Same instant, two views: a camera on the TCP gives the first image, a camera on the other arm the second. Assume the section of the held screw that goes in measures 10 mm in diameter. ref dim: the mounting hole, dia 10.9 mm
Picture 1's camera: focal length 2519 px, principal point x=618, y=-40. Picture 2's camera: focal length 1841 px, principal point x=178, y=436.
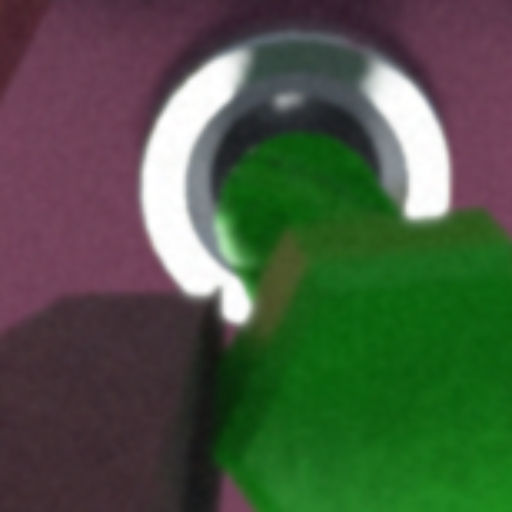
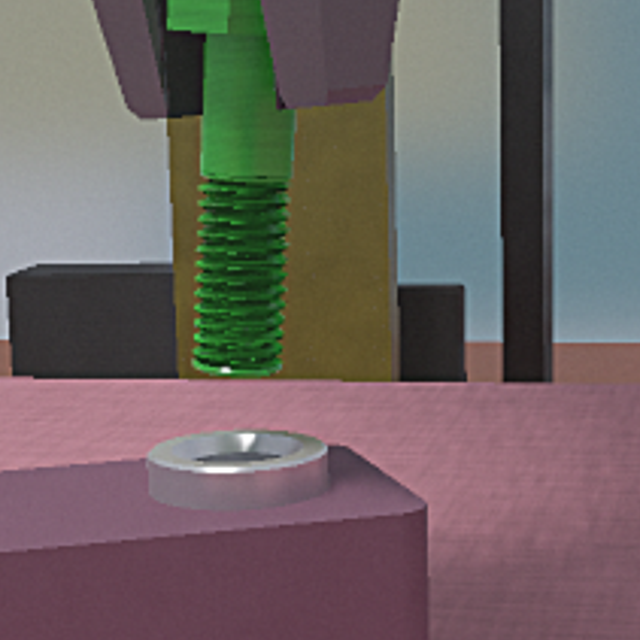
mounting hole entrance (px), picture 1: x=297, y=186
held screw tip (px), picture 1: x=298, y=211
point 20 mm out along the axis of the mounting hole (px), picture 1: x=311, y=277
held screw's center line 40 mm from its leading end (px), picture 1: x=413, y=412
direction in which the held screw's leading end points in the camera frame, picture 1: [-0.25, -0.13, 0.96]
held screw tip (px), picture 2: x=237, y=368
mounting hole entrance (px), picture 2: x=237, y=447
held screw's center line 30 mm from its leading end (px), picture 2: x=250, y=84
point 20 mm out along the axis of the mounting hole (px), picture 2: x=230, y=263
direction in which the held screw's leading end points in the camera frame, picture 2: [-0.04, 0.97, 0.25]
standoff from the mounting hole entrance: 9 mm
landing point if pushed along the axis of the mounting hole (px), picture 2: x=240, y=446
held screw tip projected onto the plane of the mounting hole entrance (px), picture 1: x=292, y=175
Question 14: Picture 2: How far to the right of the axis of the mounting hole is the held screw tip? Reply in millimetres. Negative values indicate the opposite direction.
0
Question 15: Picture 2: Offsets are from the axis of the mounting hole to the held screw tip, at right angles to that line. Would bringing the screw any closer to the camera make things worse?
No
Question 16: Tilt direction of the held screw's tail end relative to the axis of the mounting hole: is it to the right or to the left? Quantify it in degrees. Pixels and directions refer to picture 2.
right, 5°
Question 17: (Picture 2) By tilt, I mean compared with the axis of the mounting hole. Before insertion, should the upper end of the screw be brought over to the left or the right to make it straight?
left
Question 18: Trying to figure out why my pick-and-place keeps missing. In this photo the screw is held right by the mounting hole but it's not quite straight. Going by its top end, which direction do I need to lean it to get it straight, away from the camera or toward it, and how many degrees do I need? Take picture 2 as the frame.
Away from the camera, 3°
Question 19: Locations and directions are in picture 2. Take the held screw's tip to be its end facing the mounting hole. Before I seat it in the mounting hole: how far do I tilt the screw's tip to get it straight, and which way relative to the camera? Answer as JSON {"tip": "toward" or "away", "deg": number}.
{"tip": "toward", "deg": 3}
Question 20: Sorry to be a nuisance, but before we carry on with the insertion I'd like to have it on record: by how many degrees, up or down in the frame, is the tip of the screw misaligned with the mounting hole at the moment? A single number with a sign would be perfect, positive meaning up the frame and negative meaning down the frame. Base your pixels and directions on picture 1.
-2°
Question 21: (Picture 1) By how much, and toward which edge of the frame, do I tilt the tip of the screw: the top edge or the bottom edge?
2° toward the top edge
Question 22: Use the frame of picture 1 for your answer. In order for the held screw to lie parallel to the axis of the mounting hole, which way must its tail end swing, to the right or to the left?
left
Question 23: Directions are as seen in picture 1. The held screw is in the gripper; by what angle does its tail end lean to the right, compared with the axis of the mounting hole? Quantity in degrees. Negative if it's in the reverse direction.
5
